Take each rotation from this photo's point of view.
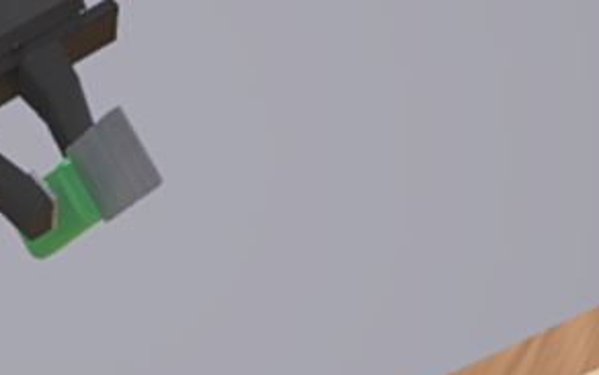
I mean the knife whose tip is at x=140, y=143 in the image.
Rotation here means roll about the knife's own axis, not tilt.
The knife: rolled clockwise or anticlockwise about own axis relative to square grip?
clockwise
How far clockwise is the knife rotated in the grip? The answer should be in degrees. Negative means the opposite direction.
3
